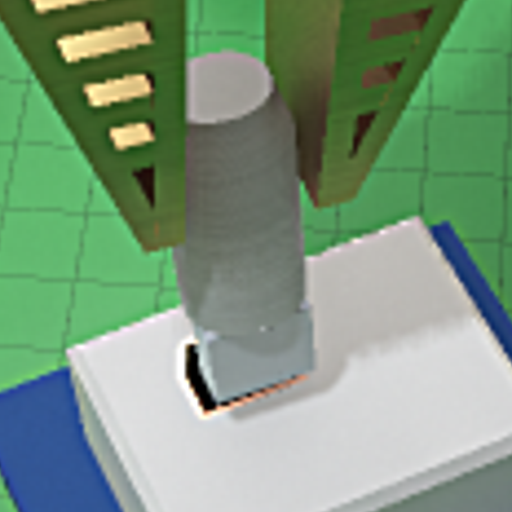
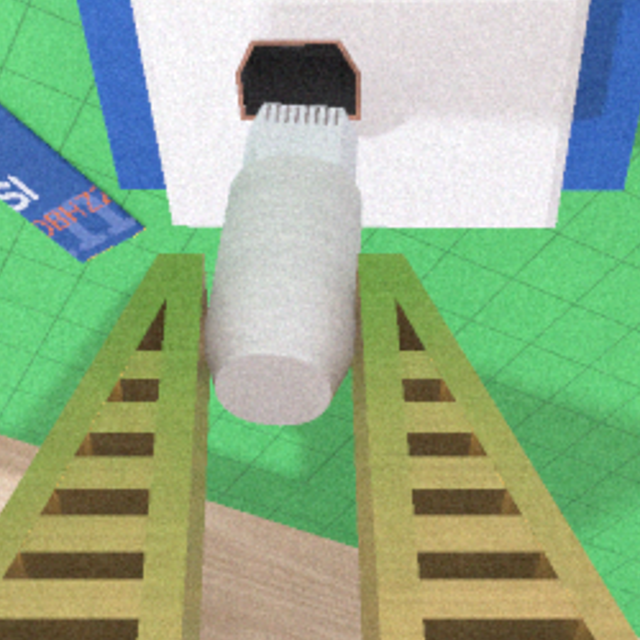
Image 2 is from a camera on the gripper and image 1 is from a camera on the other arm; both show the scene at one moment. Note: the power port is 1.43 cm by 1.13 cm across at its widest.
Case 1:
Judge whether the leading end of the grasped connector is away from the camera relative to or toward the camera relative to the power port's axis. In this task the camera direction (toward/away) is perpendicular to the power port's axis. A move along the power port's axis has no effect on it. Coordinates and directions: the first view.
toward

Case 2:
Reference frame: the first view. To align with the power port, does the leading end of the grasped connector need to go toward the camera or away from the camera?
away

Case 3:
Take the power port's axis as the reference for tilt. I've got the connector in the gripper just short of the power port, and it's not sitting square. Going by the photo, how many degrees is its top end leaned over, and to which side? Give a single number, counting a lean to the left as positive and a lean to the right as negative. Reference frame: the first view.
2°

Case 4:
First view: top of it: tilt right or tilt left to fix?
right

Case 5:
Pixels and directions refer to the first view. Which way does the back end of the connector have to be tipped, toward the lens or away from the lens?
Toward the lens

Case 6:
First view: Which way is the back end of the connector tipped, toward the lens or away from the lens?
Away from the lens

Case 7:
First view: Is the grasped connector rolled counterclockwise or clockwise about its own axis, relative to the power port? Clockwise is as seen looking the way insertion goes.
clockwise

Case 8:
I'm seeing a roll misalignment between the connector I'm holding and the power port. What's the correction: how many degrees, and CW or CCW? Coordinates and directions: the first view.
4° CCW

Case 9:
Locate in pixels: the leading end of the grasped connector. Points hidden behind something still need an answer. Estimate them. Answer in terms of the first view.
(252, 359)

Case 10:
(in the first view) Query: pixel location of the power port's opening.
(235, 363)

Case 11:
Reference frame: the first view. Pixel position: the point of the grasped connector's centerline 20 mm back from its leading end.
(237, 243)

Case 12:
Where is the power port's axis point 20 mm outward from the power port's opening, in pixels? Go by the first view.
(227, 263)

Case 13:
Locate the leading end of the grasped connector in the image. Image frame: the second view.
(302, 140)

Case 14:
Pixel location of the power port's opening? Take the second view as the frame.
(298, 80)

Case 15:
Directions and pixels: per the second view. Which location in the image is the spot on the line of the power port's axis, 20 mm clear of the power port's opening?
(287, 194)

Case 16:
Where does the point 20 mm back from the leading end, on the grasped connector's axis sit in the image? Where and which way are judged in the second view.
(290, 246)

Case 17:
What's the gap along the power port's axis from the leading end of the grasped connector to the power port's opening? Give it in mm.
6.0 mm

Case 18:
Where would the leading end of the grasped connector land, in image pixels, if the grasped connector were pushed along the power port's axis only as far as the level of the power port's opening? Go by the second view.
(305, 108)

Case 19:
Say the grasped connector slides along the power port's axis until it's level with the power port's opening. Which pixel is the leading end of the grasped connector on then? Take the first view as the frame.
(254, 386)

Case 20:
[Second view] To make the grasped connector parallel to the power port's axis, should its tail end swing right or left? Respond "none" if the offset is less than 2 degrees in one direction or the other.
none
